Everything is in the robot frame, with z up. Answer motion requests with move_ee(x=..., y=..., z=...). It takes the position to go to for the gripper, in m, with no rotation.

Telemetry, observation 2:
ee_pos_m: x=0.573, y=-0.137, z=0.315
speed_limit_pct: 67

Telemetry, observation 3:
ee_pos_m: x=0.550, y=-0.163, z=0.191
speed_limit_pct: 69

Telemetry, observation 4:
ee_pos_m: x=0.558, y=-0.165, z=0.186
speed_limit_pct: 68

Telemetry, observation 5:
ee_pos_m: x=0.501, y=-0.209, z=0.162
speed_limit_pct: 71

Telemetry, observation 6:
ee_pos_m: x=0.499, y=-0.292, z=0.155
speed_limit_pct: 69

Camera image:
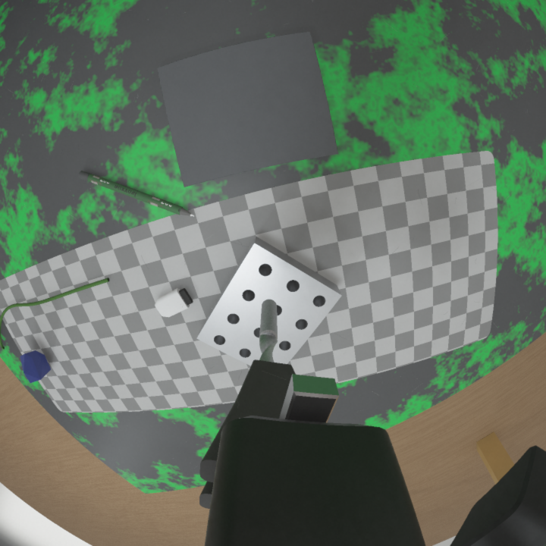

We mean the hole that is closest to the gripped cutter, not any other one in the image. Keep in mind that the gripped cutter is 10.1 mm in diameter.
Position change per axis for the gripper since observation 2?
x=-0.074, y=-0.155, z=-0.160

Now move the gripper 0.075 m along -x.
move_ee(x=0.424, y=-0.292, z=0.155)
